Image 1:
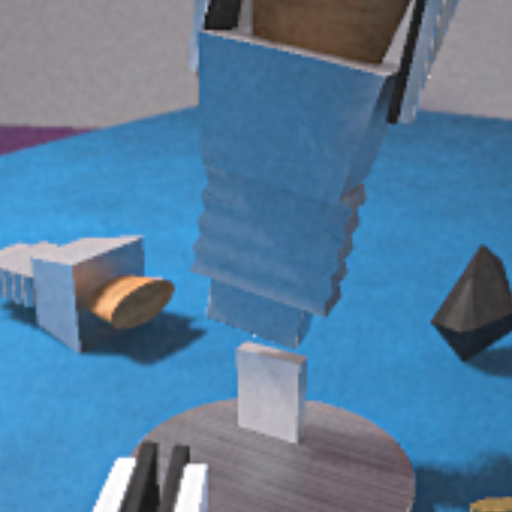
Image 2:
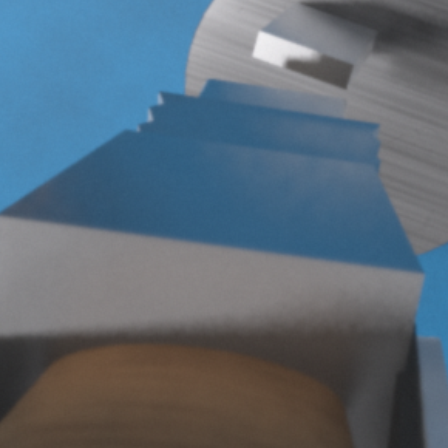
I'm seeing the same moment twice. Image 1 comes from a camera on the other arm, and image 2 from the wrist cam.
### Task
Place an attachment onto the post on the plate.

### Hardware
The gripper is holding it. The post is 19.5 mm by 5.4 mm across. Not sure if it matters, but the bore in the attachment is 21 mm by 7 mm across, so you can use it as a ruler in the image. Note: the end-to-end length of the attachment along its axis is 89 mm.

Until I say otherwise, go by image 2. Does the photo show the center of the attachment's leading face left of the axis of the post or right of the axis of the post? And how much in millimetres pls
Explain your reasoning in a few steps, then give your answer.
Leading end at [273, 116], post at [302, 60]
Gap along the axis ≈ 11.7 mm
Pushed straight on, it lands at [291, 96]
Its miss has a component of 13.1 px left
Scale that way ≈ 4.99 px/mm
Offset = 13.1 / 4.99 = 2.6 mm
So: left, 2.6 mm
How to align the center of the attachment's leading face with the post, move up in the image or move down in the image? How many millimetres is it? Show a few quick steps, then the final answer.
Leading end at [273, 116], post at [302, 60]
Gap along the axis ≈ 11.7 mm
Pushed straight on, it lands at [291, 96]
Its miss has a component of 36.5 px down in the image
Scale that way ≈ 4.9 px/mm
Offset = 36.5 / 4.9 = 7.4 mm
So: up, 7.4 mm
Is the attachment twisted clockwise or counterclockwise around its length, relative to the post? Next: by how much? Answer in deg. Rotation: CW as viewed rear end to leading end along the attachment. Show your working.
Across its leading end, its midline runs from [203, 106] to [343, 127]
Matched to the post, that would run from [205, 97] to [341, 135]
So it's rolled about 8° counterclockwise
So: counterclockwise, 8 degrees
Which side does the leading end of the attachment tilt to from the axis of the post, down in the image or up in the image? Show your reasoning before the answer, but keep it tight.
Leading end at [273, 116]
50 mm back along its center line: [230, 273]
If it were straight, that would be at [159, 251]
The difference has a component of 19.9 px down in the image
At about 6.95 px/mm, that's 19.9 / 6.95 = 2.9 mm
Its rear end leans asin(2.9 / 50) = 3° that way, so its leading end points up in the image
So: up
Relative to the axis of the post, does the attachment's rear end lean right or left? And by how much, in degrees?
right, 10 degrees
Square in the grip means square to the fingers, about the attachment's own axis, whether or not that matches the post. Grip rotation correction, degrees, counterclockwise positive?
+4°
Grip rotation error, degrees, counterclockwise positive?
-4°
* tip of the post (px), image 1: [272, 352]
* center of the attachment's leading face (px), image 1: [257, 324]
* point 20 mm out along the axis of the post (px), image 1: [273, 285]
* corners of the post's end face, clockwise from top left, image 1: [237, 348], [246, 341], [307, 356], [299, 364]
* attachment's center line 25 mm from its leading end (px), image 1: [275, 237]
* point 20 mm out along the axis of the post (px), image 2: [272, 93]
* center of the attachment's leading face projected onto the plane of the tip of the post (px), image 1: [257, 363]
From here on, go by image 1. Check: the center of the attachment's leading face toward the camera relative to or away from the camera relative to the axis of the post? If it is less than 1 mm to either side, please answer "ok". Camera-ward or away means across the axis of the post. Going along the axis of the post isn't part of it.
toward
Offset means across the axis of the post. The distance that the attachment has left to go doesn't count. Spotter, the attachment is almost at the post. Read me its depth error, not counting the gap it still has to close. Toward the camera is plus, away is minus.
+6.8 mm
